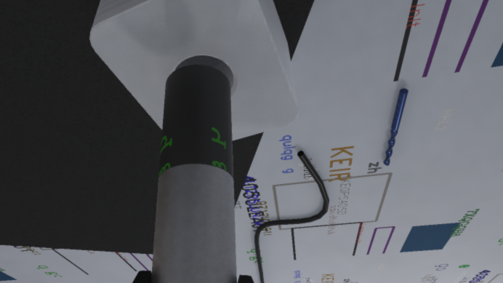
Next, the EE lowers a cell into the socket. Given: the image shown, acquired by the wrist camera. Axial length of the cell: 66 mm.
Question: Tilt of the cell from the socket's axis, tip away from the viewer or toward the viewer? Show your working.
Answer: Tip at (198, 87)
50 mm back along its center line: (194, 262)
If it were straight, that would be at (190, 254)
The difference has a component of 9.8 px away from the viewer
At about 1.79 px/mm, that's 9.8 / 1.79 = 5.5 mm
Its back end leans asin(5.5 / 50) = 6° that way, so its tip points toward the viewer
So: Toward

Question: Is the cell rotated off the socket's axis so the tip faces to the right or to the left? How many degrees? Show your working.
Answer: Tip at (198, 87)
50 mm back along its center line: (194, 262)
If it were straight, that would be at (190, 254)
The difference has a component of 4.5 px to the right
At about 4.7 px/mm, that's 4.5 / 4.7 = 1.0 mm
Its back end leans asin(1.0 / 50) = 1° that way, so its tip points to the left
So: Left, 1°

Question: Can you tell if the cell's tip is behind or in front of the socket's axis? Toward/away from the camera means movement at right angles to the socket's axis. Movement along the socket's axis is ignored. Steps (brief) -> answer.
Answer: Tip at (198, 87), socket at (203, 82)
Gap along the axis ≈ 9.1 mm
Pushed straight in, it lands at (199, 65)
Its miss has a component of 16.8 px toward the viewer
Scale that way ≈ 2.59 px/mm
Offset = 16.8 / 2.59 = 6.5 mm
So: In front
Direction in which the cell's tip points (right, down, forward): [-0.01, -0.88, 0.47]
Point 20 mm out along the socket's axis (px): (201, 131)
